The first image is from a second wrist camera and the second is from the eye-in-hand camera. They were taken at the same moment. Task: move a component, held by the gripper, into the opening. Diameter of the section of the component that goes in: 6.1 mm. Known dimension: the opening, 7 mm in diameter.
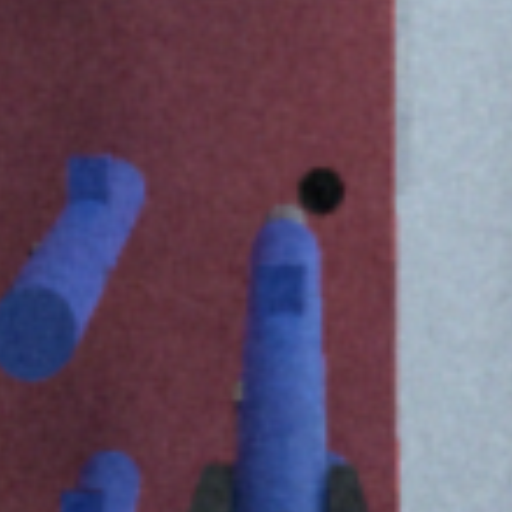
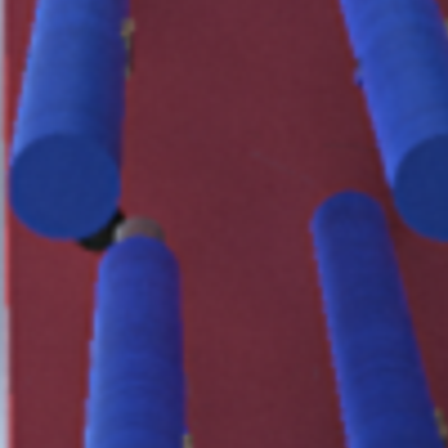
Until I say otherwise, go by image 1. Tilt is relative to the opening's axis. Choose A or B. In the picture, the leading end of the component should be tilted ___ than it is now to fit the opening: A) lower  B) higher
A
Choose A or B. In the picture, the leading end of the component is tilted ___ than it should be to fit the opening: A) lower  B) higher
B
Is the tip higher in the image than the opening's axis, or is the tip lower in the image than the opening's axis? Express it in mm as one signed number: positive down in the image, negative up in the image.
3
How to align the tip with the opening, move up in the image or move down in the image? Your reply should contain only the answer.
Up
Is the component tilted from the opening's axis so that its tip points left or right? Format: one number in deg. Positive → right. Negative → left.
0
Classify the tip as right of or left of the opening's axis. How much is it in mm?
Left, 5 mm
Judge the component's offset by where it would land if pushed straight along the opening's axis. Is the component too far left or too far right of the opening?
left
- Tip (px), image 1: (284, 224)
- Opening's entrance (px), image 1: (320, 191)
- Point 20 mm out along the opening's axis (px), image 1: (324, 223)
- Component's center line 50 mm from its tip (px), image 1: (281, 408)
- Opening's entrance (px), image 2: (97, 225)
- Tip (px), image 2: (139, 242)
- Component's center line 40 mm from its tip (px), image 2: (136, 411)
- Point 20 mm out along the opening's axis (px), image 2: (90, 320)
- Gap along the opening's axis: 9 mm
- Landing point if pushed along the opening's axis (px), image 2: (140, 204)
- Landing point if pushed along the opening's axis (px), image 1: (284, 210)
